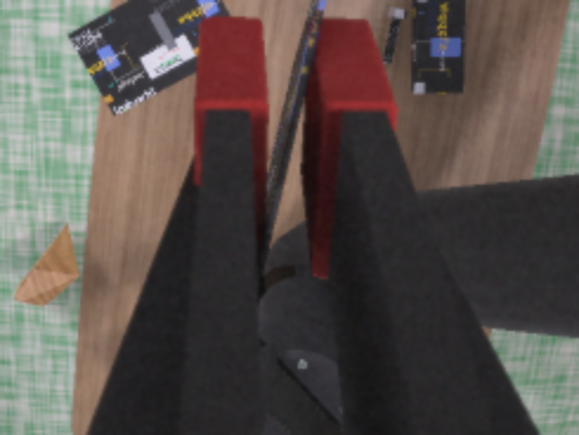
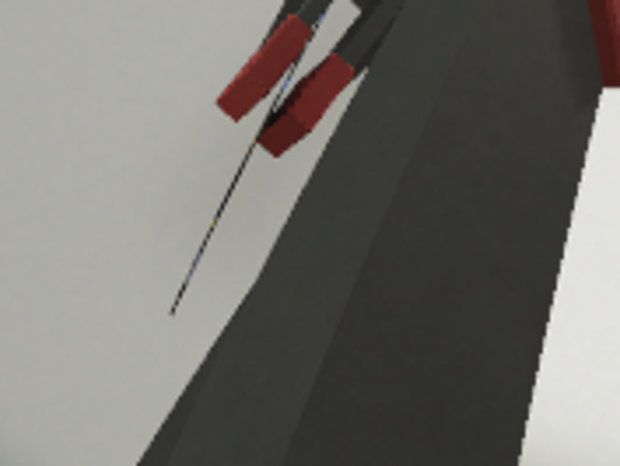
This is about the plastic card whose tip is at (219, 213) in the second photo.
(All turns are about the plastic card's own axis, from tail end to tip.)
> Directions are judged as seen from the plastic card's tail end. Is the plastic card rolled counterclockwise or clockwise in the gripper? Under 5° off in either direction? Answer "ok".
clockwise
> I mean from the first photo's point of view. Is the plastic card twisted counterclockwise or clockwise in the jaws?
clockwise
